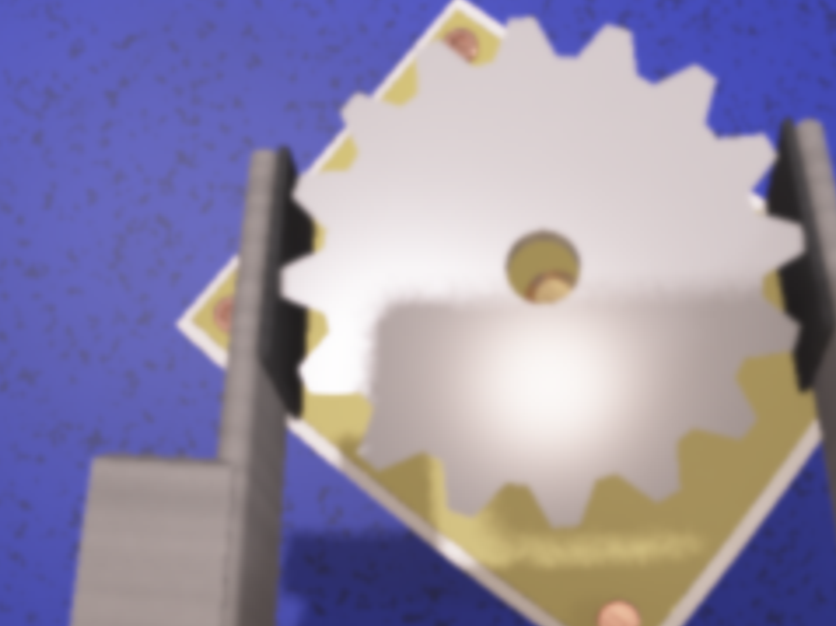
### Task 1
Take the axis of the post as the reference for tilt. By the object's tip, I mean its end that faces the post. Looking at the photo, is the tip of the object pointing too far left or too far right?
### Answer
It's pointing too far left.
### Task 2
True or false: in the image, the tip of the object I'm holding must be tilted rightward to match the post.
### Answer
True
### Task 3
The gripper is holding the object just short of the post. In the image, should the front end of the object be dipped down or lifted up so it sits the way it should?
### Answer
down
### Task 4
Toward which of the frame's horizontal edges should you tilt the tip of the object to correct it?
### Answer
Toward the bottom edge
